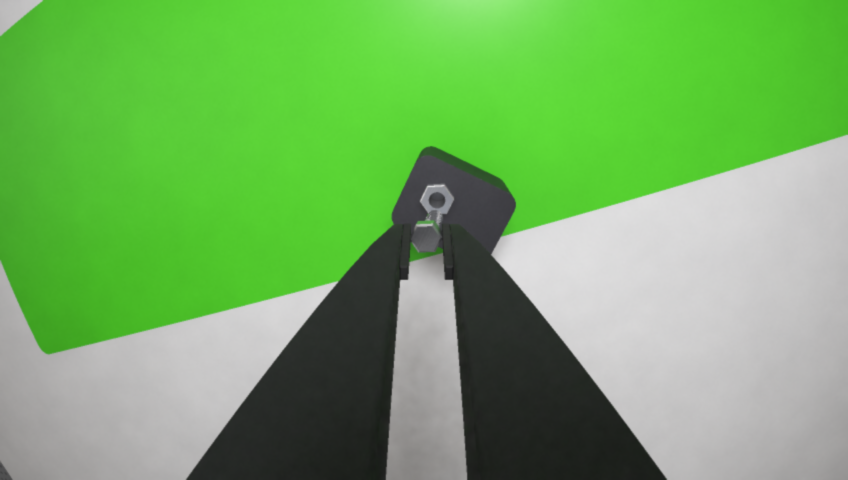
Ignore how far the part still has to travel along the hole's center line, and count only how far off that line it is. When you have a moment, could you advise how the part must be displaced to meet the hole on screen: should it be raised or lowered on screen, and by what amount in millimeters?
Lowered, 0.9 mm
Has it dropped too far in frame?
No
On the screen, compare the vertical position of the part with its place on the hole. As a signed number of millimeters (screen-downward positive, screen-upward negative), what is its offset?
-0.9 mm
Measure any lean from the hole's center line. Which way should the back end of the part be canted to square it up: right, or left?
It should be canted right.
